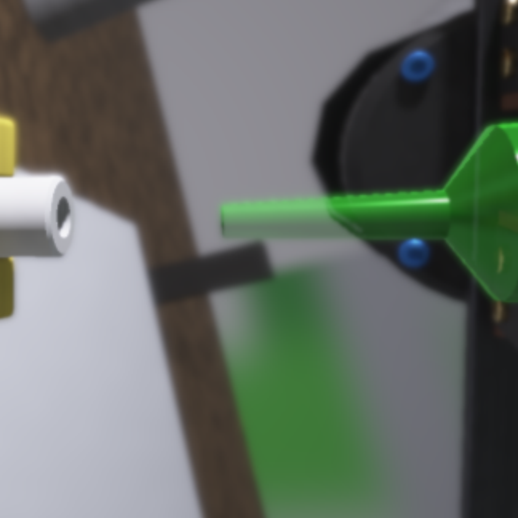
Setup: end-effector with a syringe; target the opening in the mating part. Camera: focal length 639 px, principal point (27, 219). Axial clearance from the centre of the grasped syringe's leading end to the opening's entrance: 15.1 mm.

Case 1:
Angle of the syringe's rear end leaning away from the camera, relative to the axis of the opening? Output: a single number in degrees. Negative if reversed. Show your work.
Leading end at (222, 221)
10 mm back along its center line: (360, 217)
If it were straight, that would be at (360, 219)
The difference has a component of 0.4 px away from the camera
At about 1.18 px/mm, that's 0.4 / 1.18 = 0.3 mm
Its rear end leans asin(0.3 / 10) = 2° that way, so its leading end points toward the camera
=> 2
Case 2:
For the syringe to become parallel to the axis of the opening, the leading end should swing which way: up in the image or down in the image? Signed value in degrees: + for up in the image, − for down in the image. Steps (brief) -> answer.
Leading end at (222, 221)
10 mm back along its center line: (360, 217)
If it were straight, that would be at (360, 219)
The difference has a component of 2.6 px up in the image
At about 13.31 px/mm, that's 2.6 / 13.31 = 0.2 mm
Its rear end leans asin(0.2 / 10) = 1° that way, so its leading end points down in the image
=> 1
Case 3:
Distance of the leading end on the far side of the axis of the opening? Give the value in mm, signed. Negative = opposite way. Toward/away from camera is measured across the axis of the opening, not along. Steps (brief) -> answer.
Leading end at (222, 221), opening at (63, 216)
Gap along the axis ≈ 15.1 mm
Pushed straight in, it lands at (48, 223)
Its miss has a component of 15.2 px toward the camera
Scale that way ≈ 3.75 px/mm
Offset = 15.2 / 3.75 = 4.1 mm
=> -4.1
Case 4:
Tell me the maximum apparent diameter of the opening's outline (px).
40 px
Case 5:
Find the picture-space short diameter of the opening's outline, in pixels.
14 px
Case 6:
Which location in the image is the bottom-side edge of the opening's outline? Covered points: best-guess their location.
(64, 237)
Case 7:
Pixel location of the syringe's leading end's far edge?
(223, 221)
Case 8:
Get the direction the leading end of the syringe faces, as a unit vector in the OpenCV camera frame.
[-0.93, 0.03, 0.36]
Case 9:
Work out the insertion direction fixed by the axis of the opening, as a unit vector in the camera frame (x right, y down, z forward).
[-0.92, 0.01, 0.39]
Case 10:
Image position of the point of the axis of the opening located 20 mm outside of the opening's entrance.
(288, 213)
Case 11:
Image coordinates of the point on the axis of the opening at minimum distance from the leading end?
(227, 214)
